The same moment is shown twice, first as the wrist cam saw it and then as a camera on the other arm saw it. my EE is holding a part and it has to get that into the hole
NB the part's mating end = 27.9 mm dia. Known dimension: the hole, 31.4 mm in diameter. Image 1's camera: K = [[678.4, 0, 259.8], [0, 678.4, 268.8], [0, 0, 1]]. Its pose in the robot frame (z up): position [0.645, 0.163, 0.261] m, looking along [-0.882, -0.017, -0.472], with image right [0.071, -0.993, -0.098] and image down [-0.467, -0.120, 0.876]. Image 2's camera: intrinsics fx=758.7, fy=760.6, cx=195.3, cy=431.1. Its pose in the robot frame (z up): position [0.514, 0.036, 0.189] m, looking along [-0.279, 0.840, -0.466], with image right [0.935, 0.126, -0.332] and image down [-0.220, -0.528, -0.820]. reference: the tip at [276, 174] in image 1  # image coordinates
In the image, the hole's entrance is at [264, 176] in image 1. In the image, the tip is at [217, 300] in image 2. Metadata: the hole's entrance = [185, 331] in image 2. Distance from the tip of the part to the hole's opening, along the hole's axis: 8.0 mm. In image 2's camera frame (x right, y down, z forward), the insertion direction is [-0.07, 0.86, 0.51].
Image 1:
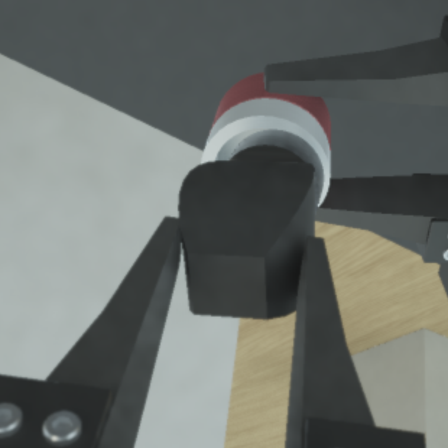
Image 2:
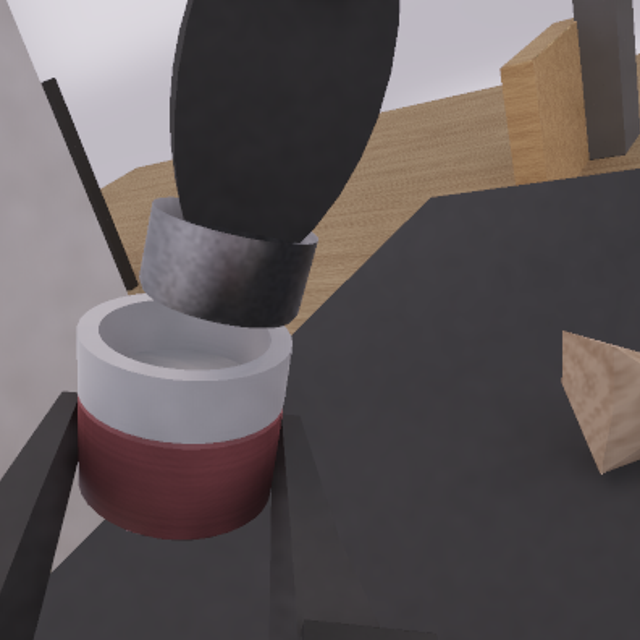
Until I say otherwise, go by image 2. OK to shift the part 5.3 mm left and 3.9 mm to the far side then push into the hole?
Not yet. Swing the part's tail end 8 degrees left and 6 degrees to the near side, pivoting on its tip. Then make that move, and push it straight in.
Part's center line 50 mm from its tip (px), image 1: [239, 259]
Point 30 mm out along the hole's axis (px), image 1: [255, 232]
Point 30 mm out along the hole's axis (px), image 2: [197, 159]
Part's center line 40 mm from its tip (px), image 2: [275, 44]
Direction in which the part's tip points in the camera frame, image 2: [-0.20, 0.88, 0.42]
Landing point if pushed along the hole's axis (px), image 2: [213, 342]
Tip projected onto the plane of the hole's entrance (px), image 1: [278, 161]

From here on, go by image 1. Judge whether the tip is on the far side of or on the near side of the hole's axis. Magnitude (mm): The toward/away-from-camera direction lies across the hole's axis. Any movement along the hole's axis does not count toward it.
Near side, 5.7 mm

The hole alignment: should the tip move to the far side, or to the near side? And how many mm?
Far side, 5.7 mm
